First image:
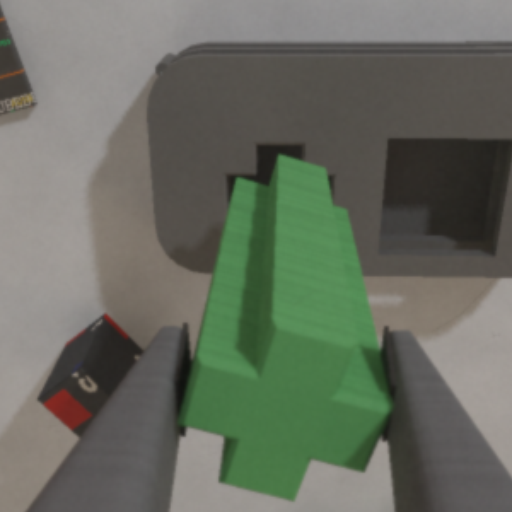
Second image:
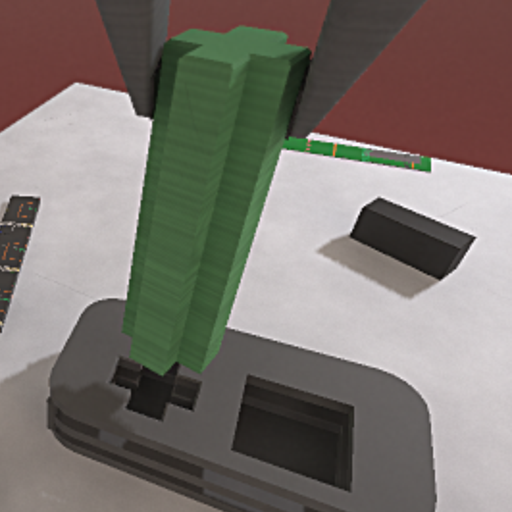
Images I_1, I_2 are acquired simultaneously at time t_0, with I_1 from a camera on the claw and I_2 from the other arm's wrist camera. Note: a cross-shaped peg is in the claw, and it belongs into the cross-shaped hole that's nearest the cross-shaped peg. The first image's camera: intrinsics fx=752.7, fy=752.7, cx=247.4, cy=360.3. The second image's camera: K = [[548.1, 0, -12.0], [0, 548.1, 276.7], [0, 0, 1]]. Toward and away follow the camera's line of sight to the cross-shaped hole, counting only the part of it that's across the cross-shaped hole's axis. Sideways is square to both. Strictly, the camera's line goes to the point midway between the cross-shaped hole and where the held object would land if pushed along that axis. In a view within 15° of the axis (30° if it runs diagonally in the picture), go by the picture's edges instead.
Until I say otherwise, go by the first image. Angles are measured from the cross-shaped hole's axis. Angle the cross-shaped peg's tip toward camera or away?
toward

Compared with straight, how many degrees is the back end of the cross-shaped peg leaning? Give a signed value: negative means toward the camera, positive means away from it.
-2.6°

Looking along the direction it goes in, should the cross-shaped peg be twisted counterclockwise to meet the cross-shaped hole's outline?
Yes.

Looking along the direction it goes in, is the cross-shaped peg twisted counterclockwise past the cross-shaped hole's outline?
No.

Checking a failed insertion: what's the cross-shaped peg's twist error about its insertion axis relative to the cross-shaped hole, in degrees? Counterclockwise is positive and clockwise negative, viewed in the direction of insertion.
-16.2°

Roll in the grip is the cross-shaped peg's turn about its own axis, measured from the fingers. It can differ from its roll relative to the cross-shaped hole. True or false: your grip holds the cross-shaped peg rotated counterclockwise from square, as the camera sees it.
False

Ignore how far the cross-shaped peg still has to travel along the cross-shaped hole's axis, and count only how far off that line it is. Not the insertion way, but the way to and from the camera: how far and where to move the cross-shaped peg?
3 mm farther from the camera

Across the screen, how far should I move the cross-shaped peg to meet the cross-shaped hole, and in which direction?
3 mm to the left
